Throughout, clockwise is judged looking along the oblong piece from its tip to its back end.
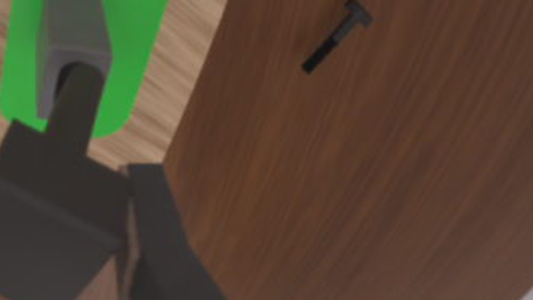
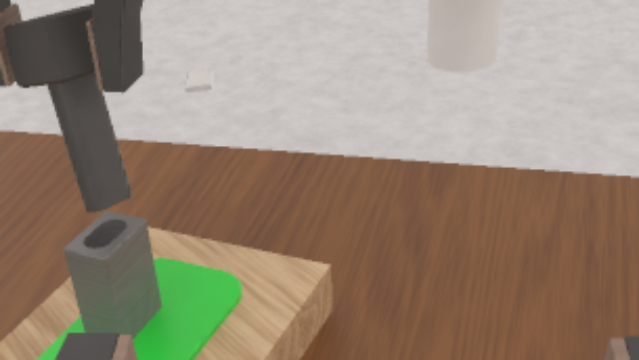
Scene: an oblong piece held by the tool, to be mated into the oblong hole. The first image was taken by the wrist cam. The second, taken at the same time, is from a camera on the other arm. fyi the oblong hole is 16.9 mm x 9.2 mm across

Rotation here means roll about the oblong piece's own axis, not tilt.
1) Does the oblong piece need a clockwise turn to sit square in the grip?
Yes
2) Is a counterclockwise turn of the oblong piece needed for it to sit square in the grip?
No
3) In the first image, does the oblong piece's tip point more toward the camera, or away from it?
Away
